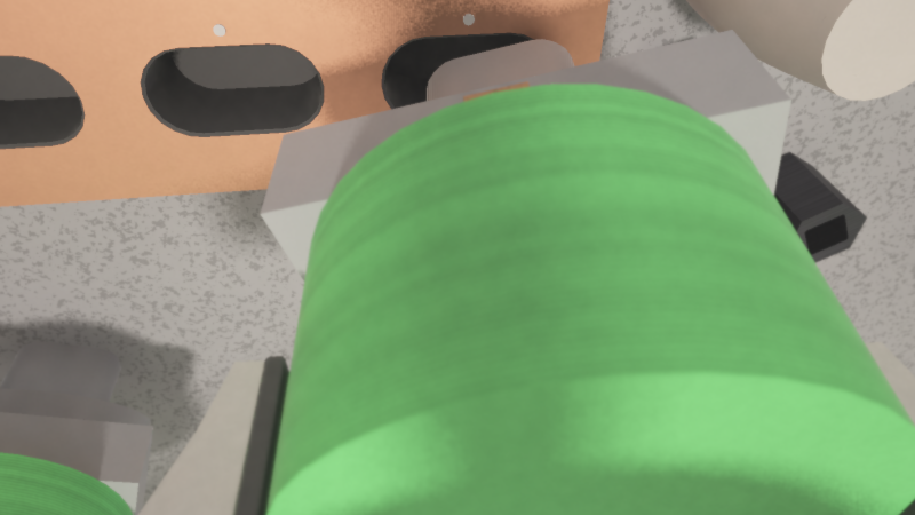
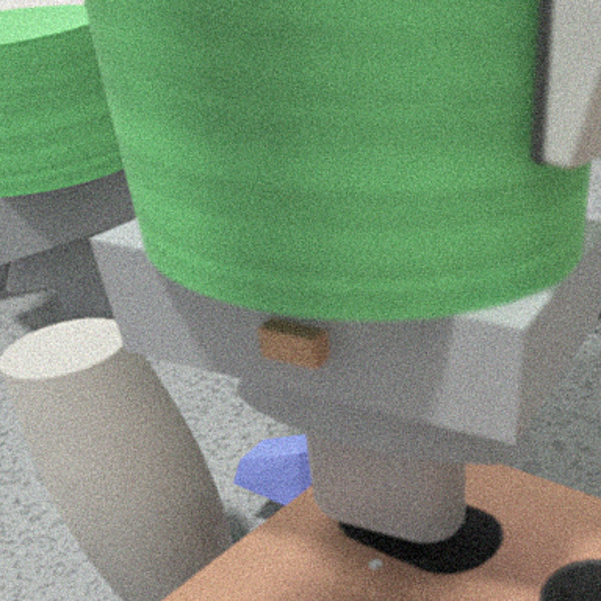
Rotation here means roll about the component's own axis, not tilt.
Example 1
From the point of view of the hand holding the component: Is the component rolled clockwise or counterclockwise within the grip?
Counterclockwise

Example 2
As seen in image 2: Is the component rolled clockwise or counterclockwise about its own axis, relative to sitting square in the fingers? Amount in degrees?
Counterclockwise, 14.2 degrees

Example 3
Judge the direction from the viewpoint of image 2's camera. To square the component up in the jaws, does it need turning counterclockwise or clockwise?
Clockwise
